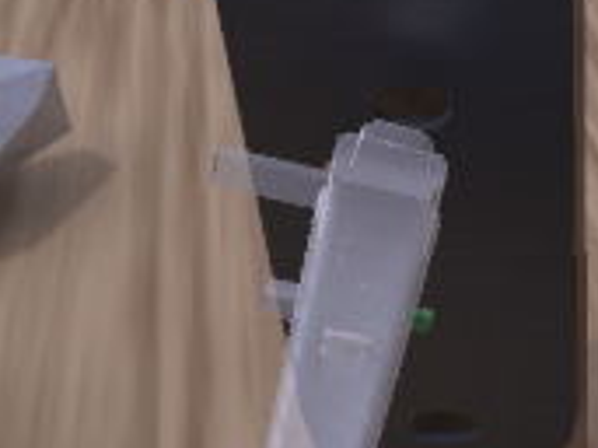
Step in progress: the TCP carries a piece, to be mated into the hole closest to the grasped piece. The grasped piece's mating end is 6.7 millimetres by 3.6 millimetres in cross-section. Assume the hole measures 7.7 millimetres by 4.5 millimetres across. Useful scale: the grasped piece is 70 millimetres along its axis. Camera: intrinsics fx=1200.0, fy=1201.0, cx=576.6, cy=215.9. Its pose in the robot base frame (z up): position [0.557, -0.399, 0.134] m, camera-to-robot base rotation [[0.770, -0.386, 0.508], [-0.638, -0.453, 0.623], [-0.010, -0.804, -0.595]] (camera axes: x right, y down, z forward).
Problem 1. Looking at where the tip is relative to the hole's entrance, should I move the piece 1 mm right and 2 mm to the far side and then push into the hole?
Not yet. Swing the piece's tail end 6° to the far side, pivoting on its tip. Turn it 17° counterclockwise, as seen from its tail end. Then make that move, and slide it straight in.

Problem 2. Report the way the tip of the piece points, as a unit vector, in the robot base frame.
[0.62, 0.78, -0.11]

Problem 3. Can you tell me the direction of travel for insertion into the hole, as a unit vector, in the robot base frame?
[0.64, 0.77, 0.00]

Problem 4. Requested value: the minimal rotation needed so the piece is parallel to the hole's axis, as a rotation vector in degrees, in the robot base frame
[5, -4, -1]

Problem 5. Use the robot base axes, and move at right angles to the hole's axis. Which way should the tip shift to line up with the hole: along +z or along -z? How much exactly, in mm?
2 mm -z
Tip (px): (396, 141)
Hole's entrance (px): (409, 107)
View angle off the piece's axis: 28°
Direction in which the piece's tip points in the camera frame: [-0.02, -0.50, 0.86]
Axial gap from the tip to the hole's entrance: 9 mm
